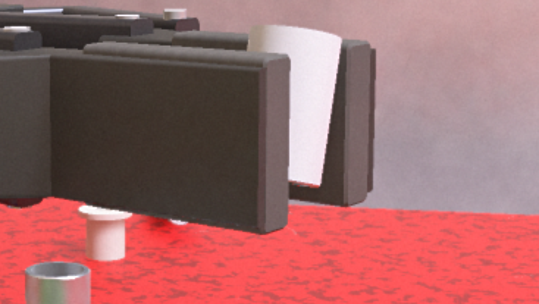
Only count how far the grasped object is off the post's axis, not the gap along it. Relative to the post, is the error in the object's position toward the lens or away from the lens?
Away from the lens
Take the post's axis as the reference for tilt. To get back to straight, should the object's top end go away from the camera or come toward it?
Toward
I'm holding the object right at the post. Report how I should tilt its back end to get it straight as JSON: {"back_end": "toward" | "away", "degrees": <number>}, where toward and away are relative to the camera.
{"back_end": "toward", "degrees": 12}
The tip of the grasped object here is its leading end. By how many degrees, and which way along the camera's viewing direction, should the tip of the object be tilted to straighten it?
12° away from the camera
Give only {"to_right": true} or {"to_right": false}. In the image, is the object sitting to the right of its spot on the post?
{"to_right": true}
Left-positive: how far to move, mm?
34.0 mm
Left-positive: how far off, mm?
-34.0 mm
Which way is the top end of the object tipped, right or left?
It's tipped right.
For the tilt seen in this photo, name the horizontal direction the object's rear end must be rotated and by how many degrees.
Left, 8°
